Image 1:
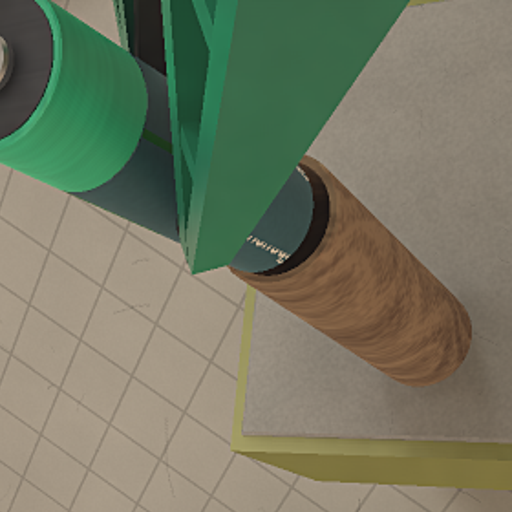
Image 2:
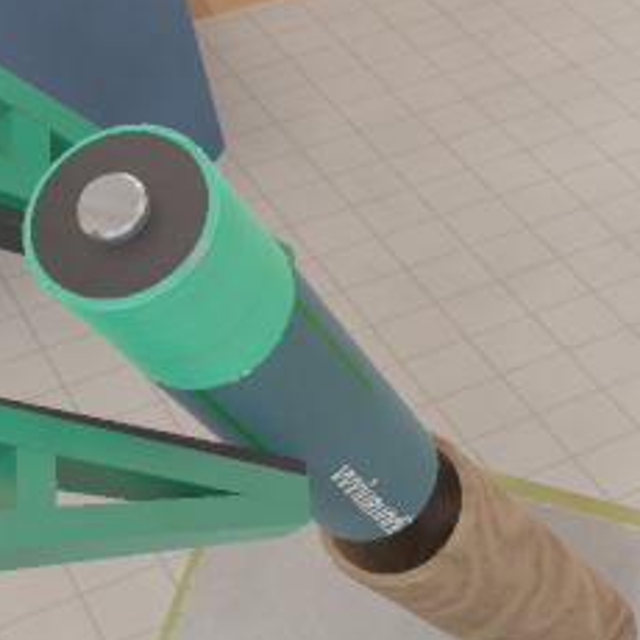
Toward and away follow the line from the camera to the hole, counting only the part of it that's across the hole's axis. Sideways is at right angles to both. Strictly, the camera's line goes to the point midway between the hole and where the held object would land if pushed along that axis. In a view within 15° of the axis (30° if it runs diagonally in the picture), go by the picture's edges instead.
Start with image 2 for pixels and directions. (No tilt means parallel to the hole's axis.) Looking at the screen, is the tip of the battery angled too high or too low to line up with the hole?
Too low
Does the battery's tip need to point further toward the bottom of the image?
No
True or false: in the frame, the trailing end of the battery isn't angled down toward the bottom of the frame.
True
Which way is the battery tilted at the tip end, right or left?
Left
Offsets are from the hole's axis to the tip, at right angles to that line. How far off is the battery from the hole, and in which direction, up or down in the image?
2 mm up
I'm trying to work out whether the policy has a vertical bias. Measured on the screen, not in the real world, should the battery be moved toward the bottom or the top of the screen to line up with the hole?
Bottom
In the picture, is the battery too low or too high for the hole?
It's too high in the picture.
